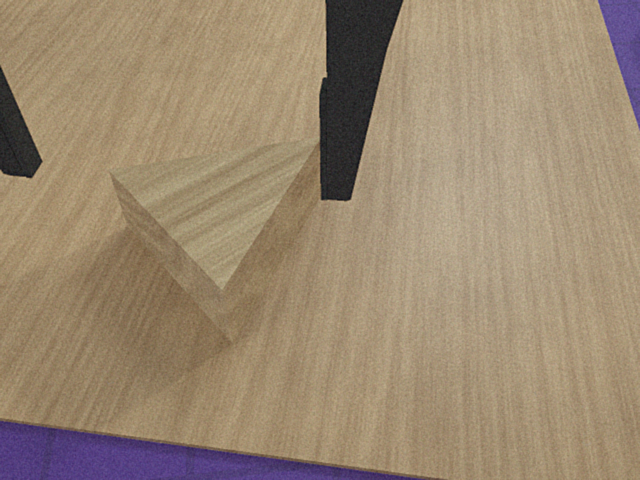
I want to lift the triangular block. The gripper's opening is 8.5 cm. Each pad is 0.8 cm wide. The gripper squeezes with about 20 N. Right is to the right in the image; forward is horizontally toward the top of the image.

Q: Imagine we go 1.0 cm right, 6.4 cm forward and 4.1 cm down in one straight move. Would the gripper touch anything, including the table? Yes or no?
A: No
